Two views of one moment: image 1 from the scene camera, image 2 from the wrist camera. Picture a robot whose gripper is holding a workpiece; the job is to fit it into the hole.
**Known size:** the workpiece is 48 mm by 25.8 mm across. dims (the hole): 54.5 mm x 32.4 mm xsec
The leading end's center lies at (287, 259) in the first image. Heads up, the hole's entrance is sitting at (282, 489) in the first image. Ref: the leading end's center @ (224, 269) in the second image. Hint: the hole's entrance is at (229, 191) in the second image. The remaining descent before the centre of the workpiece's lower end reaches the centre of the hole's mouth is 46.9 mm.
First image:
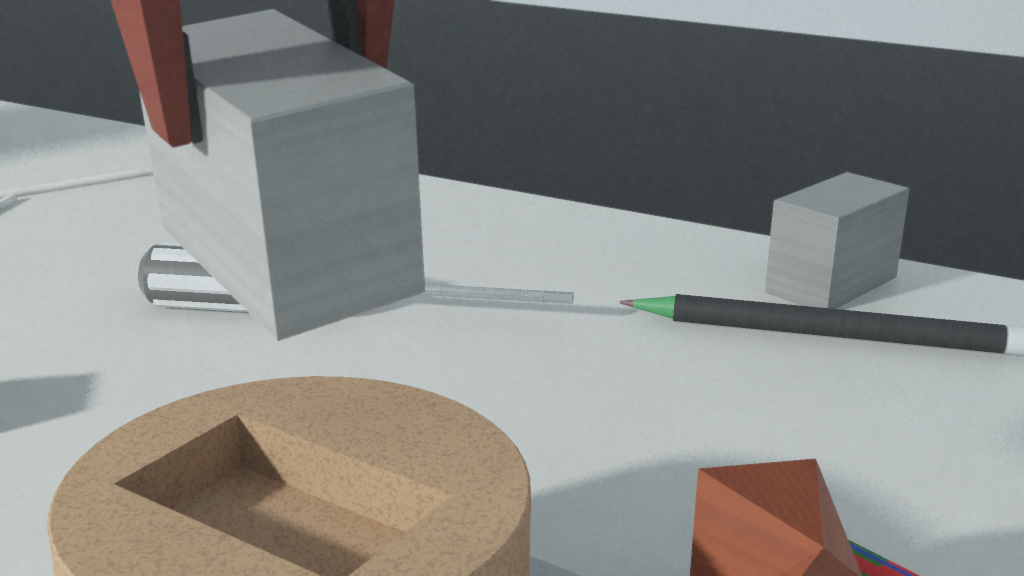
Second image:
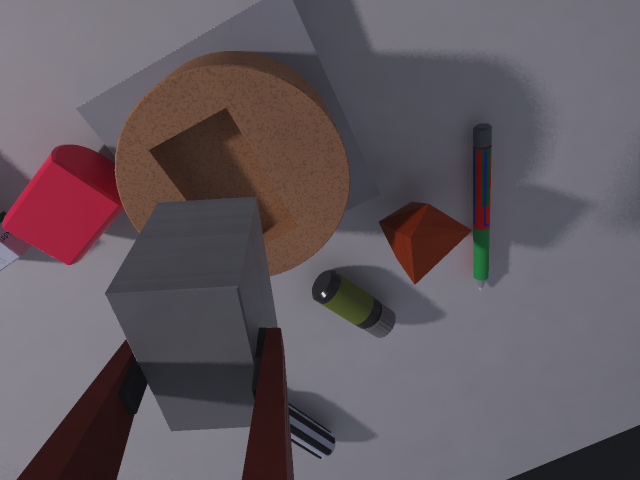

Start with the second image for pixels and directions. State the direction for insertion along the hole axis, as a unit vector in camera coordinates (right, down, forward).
[-0.10, -0.51, 0.85]
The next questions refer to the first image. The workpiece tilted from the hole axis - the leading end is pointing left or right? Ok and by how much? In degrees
Right, 3 deg
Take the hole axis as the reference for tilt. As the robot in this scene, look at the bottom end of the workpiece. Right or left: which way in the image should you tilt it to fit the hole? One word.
left
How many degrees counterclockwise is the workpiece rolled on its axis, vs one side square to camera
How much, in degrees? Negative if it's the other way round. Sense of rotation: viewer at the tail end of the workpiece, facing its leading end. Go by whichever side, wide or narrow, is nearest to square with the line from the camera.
22
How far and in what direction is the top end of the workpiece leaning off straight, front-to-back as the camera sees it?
5° toward the camera
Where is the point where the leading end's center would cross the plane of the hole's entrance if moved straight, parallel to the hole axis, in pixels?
(301, 496)
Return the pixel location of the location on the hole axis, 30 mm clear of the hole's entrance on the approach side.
(272, 343)
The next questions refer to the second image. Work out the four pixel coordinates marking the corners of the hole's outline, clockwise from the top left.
(148, 150), (226, 107), (298, 227), (231, 260)
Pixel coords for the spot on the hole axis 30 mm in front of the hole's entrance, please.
(221, 229)
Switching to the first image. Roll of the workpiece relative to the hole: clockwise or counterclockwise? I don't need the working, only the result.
Clockwise
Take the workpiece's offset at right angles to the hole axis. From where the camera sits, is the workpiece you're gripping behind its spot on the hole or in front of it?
In front
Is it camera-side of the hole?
Yes.
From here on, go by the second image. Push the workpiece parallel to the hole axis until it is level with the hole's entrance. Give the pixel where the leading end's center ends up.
(235, 200)
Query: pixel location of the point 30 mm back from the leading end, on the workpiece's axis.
(204, 351)
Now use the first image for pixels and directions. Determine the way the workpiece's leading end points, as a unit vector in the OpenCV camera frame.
[0.01, 0.88, 0.48]
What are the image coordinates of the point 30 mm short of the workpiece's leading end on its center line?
(267, 91)
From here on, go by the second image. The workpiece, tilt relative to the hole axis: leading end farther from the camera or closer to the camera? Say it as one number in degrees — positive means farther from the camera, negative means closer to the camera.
-5
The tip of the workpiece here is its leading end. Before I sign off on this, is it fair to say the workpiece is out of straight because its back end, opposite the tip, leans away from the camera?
Yes
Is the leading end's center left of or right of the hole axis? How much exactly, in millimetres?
Right, 3.1 mm
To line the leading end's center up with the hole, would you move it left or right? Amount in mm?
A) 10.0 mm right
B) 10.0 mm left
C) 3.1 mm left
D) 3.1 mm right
C
